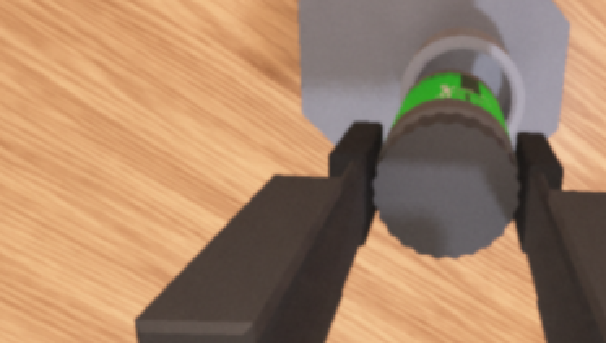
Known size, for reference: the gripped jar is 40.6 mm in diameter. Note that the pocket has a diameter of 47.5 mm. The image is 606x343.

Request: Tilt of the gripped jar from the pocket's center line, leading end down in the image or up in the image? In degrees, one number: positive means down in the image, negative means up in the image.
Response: 0.0
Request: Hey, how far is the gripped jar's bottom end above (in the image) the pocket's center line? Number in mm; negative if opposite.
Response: 0.5
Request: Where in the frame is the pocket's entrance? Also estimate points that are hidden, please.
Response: (462, 100)
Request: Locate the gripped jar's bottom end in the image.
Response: (451, 118)
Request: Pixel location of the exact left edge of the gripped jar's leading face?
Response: (406, 119)
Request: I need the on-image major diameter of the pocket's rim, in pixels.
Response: 100 px
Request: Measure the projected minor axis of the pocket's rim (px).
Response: 98 px
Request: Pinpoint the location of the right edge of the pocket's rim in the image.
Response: (512, 99)
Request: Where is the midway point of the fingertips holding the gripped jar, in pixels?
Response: (448, 165)
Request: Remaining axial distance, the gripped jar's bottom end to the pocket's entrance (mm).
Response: Can't tell exactly from nearly end-on: probably 31 to 60 mm. A look from the side would settle it.
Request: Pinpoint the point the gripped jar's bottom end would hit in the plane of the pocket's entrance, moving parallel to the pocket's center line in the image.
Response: (452, 99)
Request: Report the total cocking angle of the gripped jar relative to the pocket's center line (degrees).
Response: 0.0 degrees
